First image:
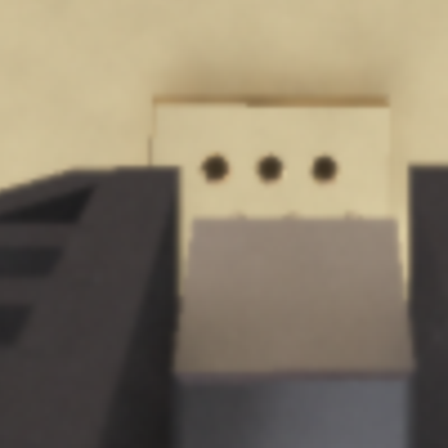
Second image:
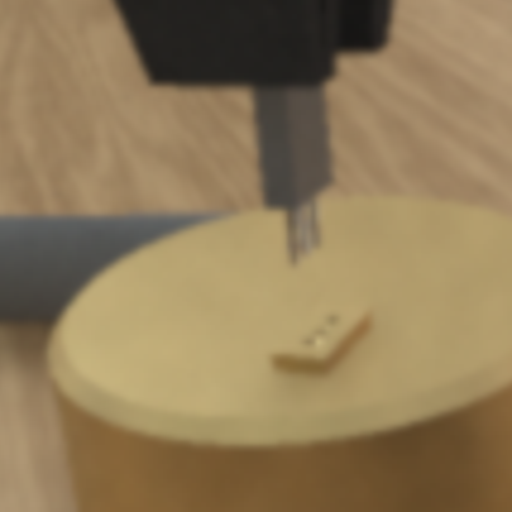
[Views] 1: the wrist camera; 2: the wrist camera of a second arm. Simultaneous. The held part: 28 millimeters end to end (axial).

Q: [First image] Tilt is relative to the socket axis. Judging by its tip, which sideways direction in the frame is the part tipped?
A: Right

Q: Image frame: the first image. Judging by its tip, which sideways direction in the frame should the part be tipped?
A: Left

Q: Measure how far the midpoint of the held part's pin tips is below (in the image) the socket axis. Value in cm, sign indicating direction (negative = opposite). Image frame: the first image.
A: +0.04
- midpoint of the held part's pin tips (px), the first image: (294, 222)
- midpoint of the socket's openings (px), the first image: (270, 169)
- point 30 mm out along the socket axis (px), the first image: (317, 357)
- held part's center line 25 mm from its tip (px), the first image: (294, 398)
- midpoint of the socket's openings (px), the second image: (321, 330)
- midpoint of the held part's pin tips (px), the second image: (305, 254)
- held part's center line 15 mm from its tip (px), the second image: (290, 105)
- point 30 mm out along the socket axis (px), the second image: (284, 39)
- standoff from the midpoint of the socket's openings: 0.84 cm
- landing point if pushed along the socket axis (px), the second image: (315, 332)
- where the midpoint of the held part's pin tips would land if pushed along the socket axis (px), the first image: (282, 177)

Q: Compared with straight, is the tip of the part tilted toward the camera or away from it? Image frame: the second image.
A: The tip is tilted 3° toward the camera.

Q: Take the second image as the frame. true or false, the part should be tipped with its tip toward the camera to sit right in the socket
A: false
